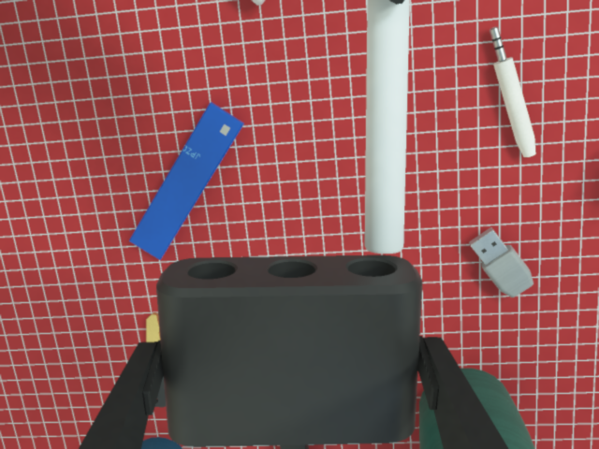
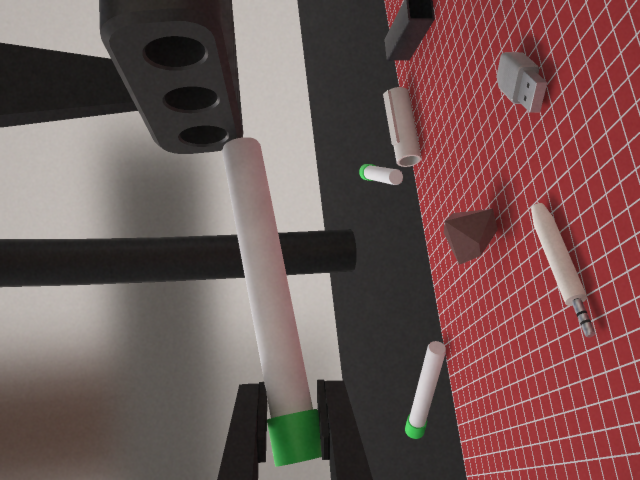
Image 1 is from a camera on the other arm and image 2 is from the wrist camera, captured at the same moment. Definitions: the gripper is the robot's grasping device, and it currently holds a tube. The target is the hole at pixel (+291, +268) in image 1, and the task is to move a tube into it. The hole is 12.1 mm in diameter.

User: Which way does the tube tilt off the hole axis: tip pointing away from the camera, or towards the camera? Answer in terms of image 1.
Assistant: towards
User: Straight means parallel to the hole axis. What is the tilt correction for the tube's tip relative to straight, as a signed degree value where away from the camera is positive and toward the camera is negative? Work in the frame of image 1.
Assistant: +5°
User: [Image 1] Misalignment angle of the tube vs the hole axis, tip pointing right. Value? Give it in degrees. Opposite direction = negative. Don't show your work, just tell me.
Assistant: 0
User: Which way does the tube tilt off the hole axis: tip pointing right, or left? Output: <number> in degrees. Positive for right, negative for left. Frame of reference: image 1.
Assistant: 0
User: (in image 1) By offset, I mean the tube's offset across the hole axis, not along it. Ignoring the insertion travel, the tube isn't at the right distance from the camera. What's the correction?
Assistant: Bring it closer to the camera.
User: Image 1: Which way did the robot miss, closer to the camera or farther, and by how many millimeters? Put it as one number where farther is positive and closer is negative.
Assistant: +11.1 mm
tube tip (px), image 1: [383, 249]
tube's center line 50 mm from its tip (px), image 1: [387, 57]
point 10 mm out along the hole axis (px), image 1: [291, 230]
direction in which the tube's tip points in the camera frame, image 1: [0.01, 0.98, 0.21]
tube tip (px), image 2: [240, 145]
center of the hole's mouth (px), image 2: [191, 100]
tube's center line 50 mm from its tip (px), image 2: [275, 327]
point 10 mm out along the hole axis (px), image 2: [194, 139]
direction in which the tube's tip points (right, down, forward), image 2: [-0.20, -0.94, 0.26]
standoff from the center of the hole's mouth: 1.4 mm
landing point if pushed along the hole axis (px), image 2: [240, 140]
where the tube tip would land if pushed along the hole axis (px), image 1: [383, 254]
